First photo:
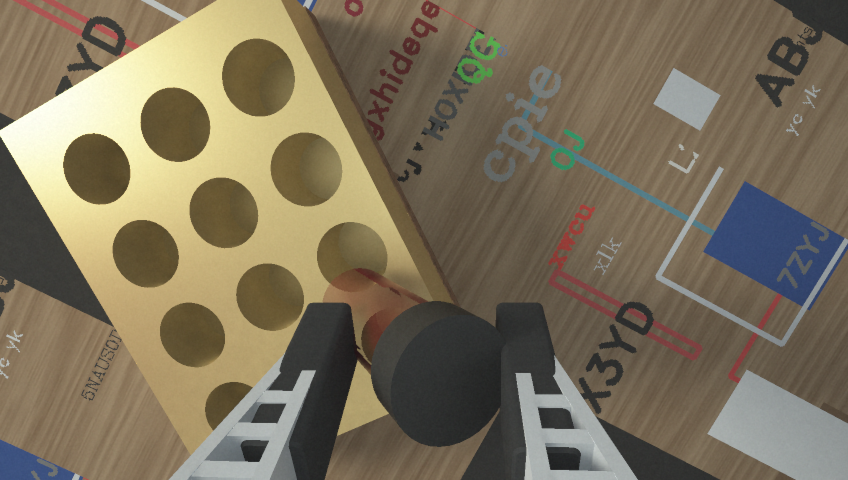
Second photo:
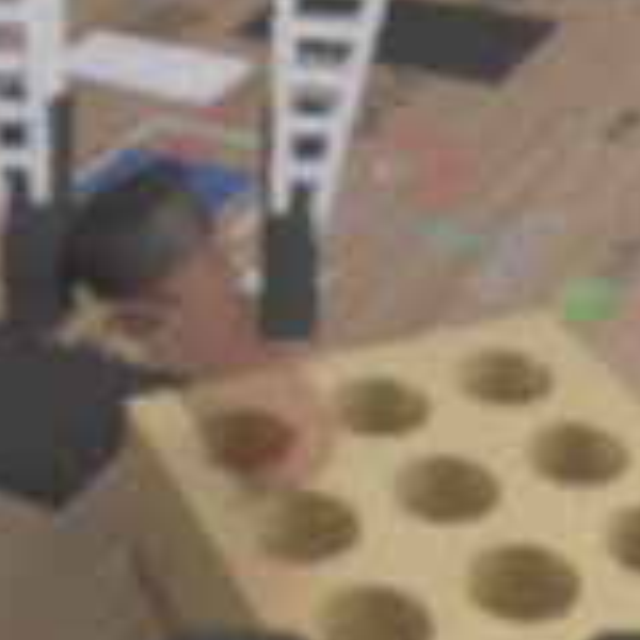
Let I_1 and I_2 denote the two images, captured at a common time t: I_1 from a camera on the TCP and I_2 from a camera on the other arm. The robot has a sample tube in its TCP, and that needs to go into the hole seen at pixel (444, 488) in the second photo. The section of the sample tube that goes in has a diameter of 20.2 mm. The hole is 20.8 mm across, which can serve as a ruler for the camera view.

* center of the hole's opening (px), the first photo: x=269, y=297
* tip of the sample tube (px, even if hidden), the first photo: x=356, y=302
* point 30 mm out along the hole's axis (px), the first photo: x=220, y=332
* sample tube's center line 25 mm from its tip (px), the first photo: x=389, y=328
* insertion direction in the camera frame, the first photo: [0.08, -0.16, 0.98]
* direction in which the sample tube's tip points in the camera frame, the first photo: [-0.43, -0.13, 0.89]
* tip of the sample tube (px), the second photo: x=292, y=459
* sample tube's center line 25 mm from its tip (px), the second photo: x=220, y=354
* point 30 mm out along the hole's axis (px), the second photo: x=456, y=349
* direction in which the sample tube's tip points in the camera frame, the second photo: [0.43, 0.72, 0.54]
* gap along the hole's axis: 6 mm
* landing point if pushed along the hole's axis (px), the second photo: x=292, y=484
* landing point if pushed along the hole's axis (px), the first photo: x=360, y=297

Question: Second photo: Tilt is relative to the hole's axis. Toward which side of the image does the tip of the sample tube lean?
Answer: Right

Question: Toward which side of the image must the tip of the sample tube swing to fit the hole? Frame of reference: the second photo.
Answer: Left

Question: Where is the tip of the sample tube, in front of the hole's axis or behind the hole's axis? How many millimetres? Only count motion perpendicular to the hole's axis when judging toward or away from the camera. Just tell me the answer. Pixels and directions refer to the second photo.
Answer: 1 mm in front

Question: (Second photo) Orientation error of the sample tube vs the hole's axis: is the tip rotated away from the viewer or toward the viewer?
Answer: away

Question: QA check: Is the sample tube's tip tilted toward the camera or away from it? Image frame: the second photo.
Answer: The tip is tilted 2° away from the camera.

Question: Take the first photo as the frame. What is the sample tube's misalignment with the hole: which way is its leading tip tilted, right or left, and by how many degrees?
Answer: Left, 30 degrees

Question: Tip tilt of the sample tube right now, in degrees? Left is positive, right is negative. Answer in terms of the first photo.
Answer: +30°
